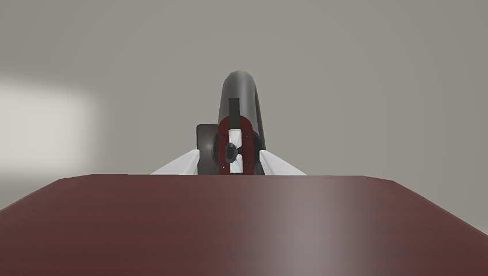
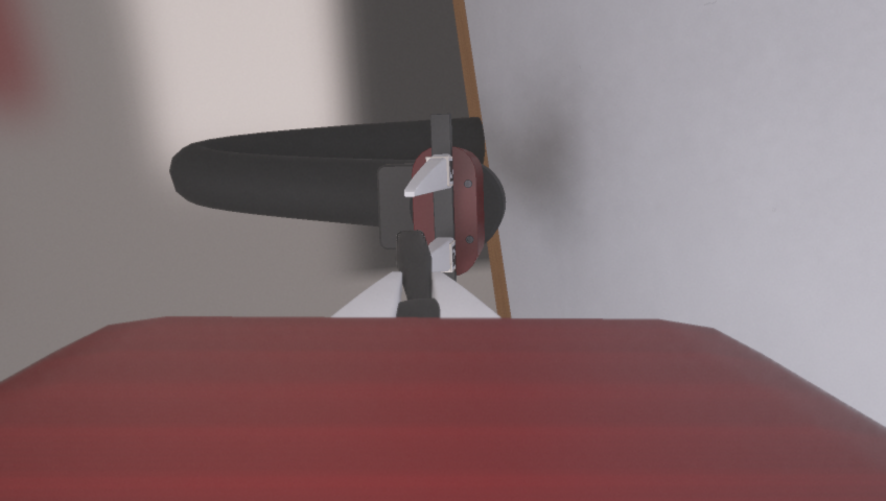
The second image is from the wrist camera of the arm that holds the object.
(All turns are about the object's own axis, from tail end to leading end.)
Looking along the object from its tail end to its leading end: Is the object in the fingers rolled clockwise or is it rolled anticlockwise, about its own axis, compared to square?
anticlockwise
